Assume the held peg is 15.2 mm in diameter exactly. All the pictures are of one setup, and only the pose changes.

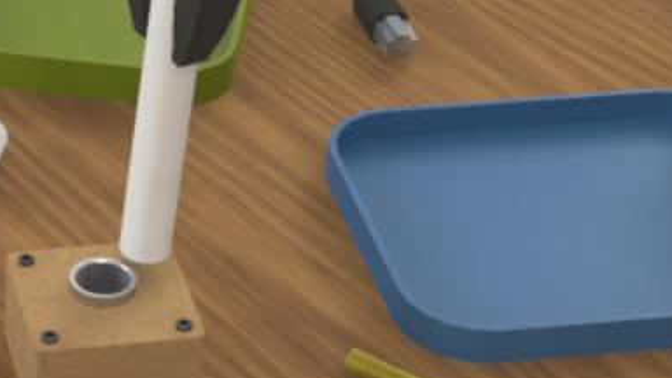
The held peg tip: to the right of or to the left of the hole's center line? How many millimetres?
11.8 mm right
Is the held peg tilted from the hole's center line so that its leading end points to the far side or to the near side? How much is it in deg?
1° to the near side
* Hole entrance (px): (103, 277)
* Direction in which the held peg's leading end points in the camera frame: [-0.05, 0.81, 0.59]
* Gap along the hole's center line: 1.6 mm

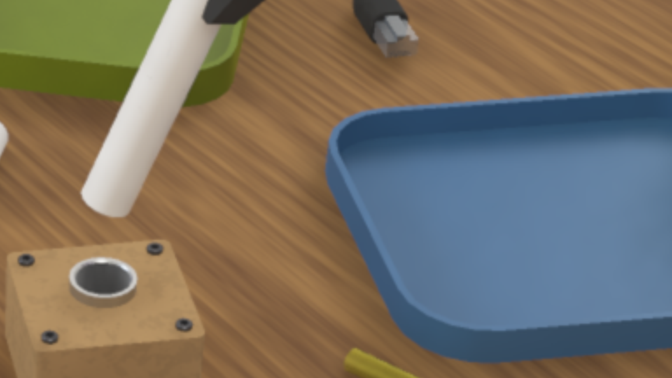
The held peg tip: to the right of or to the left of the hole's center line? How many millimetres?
0.4 mm left
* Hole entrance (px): (103, 277)
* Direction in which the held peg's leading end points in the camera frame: [-0.33, 0.76, 0.57]
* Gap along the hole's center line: 24.2 mm

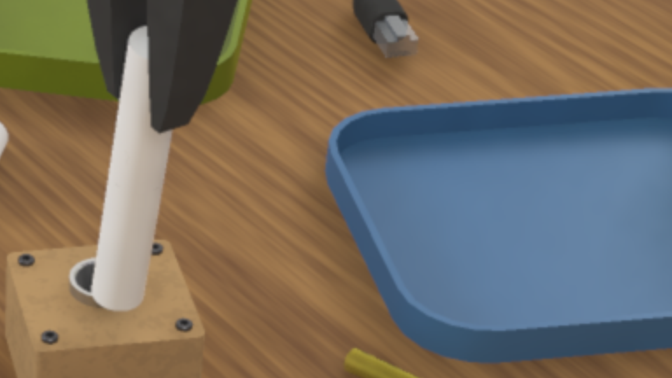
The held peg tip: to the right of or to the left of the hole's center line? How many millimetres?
4.5 mm right
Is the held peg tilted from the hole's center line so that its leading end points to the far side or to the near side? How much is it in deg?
7° to the far side
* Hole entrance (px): (103, 277)
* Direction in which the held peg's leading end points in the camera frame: [-0.05, 0.72, 0.69]
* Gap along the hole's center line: 4.9 mm

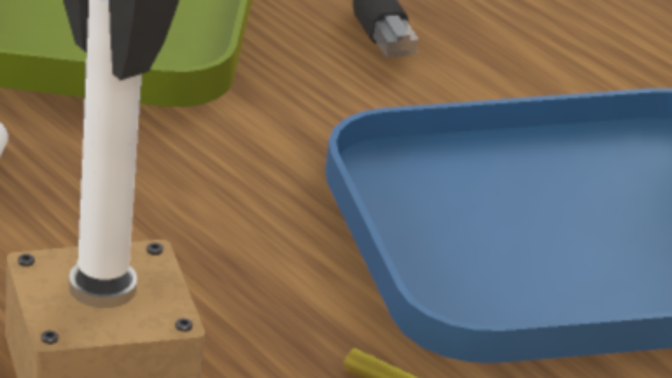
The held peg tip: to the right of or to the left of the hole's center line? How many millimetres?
0.0 mm
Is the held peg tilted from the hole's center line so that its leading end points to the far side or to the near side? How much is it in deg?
0°
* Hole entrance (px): (103, 277)
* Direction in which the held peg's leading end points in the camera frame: [0.01, 0.81, 0.59]
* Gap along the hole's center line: 4.9 mm

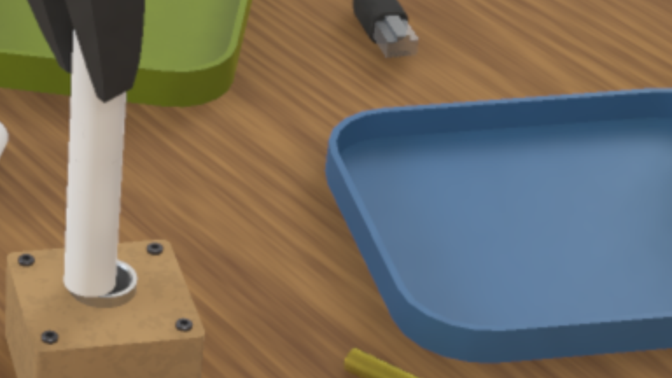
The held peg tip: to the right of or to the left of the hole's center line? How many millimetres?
3.9 mm left
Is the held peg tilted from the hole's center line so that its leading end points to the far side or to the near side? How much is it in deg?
0°
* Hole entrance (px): (103, 277)
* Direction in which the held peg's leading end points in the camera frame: [0.01, 0.81, 0.59]
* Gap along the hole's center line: 0.1 mm

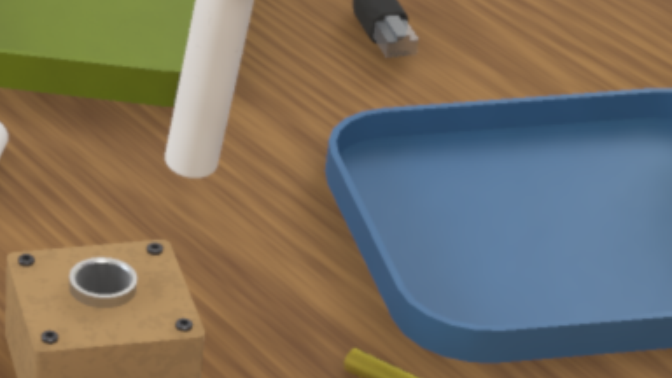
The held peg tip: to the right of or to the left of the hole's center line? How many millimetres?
23.4 mm right
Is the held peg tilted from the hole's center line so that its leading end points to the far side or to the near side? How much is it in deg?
9° to the far side
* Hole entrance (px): (103, 277)
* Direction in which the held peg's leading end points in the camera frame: [-0.07, 0.70, 0.71]
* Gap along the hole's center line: 39.5 mm
